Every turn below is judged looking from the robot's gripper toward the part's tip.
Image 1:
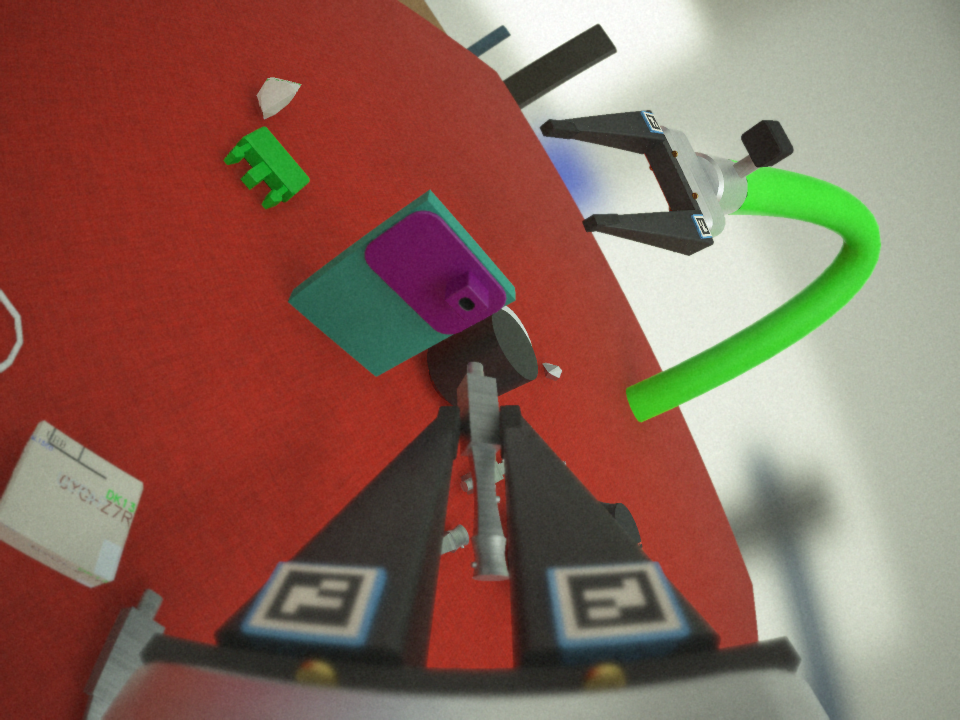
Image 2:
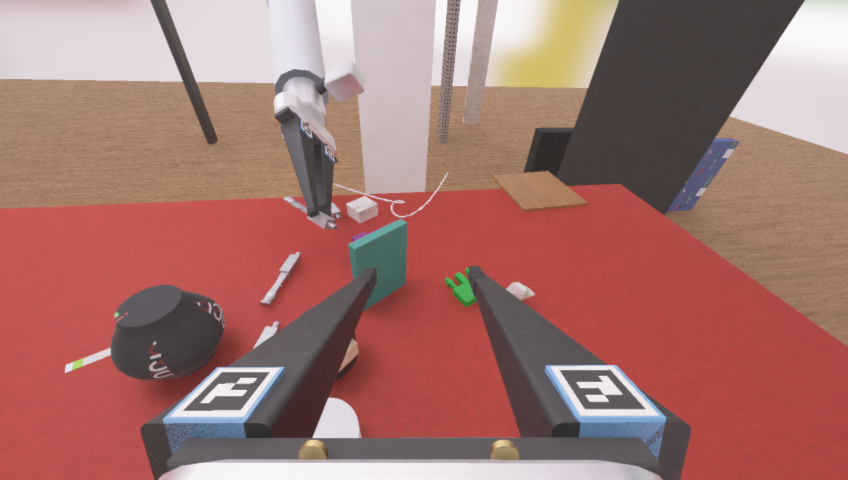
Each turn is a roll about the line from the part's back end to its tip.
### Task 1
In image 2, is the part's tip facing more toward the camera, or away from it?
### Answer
Toward

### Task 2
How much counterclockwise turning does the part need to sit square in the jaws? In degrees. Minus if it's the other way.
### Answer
24.3

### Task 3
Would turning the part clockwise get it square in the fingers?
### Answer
No
